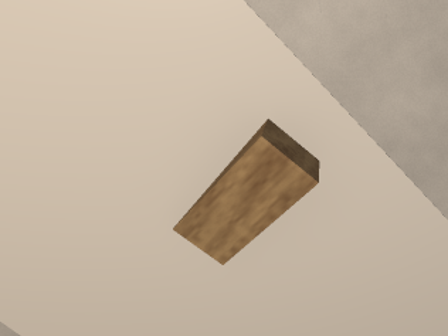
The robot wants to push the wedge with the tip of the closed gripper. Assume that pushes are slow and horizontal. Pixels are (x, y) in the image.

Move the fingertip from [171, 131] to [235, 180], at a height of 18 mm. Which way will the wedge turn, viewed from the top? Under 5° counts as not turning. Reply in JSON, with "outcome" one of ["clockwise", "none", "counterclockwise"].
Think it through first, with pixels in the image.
In the image, it goes mostly right.
The center of mass is at [255, 187]. Projected to the push's height, it's at [253, 193].
The push's line passes through the center of mass.
Pushing right, through the center of mass, slides it with almost no turn.
Answer: {"outcome": "none"}
